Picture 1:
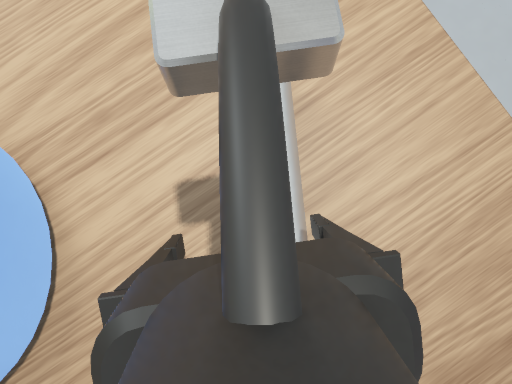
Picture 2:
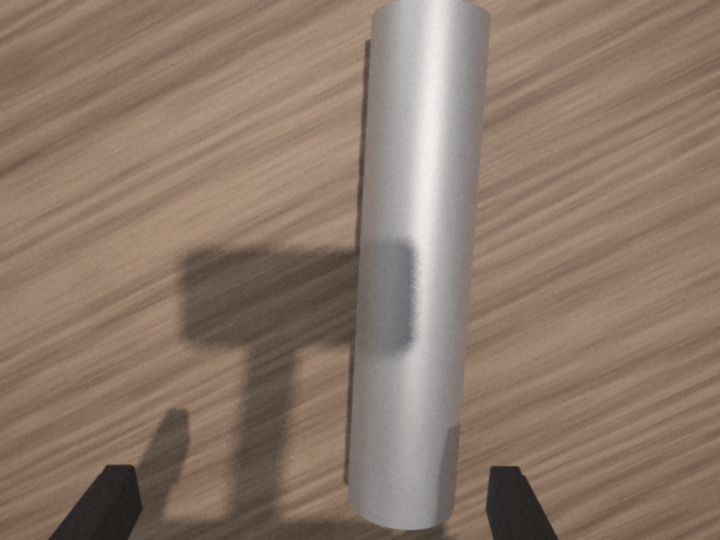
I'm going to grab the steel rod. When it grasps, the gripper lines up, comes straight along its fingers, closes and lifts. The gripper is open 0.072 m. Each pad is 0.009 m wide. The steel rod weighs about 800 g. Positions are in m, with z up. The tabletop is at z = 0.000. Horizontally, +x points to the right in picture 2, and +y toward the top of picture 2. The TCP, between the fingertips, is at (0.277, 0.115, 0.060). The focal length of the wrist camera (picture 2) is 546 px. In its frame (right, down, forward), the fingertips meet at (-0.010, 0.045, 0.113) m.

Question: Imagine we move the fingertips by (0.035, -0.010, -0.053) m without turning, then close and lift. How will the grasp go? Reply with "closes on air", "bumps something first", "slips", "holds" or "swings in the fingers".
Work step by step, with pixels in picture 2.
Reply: Open fingertips: (325, 430) and (561, 430)
Their height above the table: 0.007 m
Way in: clear.
The fingers overlap it by 0.026 m from their tips.
Width at the pads: 0.031 m
Once gripped, the pads press on it head-on.
Weight: about 800 g
Center of mass: (414, 271)
That's more twist than the pads can resist.
Answer: swings in the fingers
